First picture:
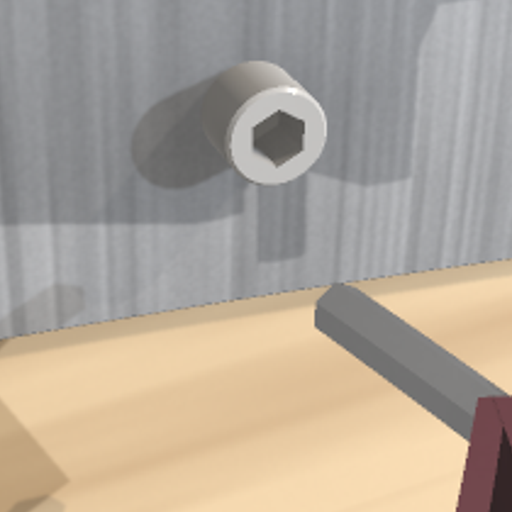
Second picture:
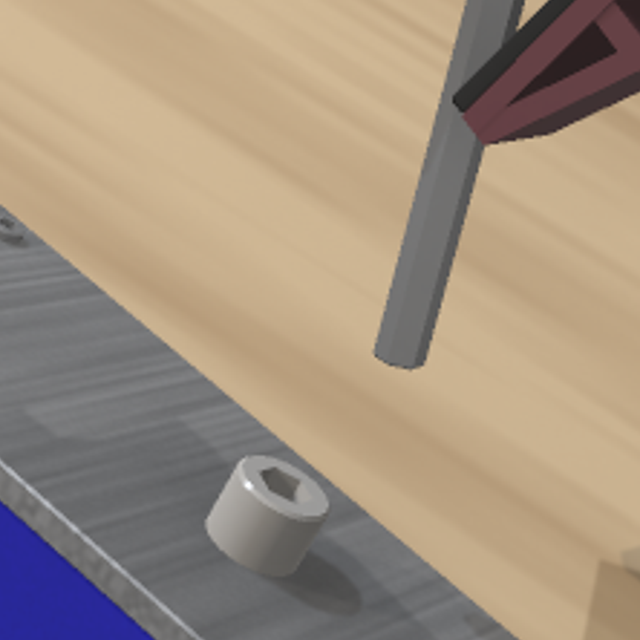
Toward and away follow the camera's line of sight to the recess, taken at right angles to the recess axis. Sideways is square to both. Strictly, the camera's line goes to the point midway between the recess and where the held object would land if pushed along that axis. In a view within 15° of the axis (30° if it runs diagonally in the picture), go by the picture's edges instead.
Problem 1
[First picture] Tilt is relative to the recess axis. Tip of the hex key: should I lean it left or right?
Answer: Right.
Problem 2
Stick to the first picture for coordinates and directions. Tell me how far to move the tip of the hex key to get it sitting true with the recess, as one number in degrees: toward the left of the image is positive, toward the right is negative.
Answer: -13°
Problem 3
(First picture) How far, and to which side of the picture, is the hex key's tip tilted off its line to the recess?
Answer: 13° to the left
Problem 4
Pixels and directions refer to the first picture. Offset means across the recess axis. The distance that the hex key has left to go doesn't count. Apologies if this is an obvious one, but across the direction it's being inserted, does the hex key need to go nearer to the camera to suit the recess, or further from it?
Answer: nearer
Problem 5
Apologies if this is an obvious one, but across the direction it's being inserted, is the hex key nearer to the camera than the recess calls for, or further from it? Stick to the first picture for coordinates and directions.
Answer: further
